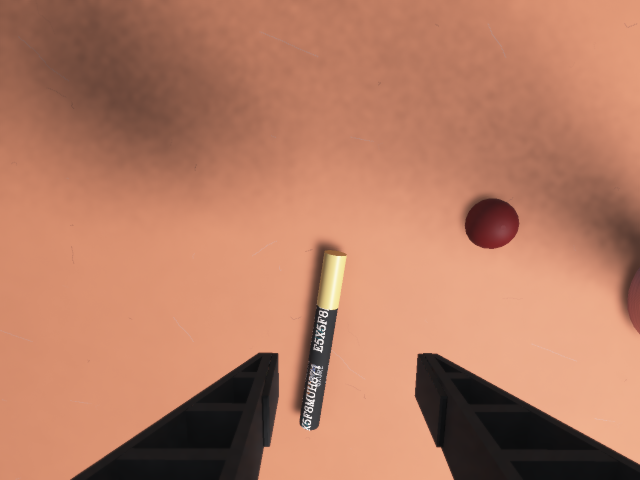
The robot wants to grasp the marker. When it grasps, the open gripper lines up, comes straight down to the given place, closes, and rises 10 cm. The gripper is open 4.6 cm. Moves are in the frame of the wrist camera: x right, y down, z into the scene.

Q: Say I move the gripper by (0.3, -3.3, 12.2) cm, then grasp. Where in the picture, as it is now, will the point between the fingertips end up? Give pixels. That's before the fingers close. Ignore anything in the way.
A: (338, 257)

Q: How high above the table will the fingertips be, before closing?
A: 1.9 cm

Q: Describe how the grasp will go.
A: The fingers miss it, and close on air.

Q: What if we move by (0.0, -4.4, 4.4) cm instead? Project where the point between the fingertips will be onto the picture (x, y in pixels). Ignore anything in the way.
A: (339, 242)

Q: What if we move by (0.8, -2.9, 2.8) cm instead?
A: (360, 279)

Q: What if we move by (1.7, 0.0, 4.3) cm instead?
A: (377, 338)

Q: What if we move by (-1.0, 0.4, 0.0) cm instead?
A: (317, 386)

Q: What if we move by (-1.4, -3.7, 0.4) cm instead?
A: (306, 262)

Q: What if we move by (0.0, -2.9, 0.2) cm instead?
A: (346, 286)

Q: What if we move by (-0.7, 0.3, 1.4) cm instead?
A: (325, 368)
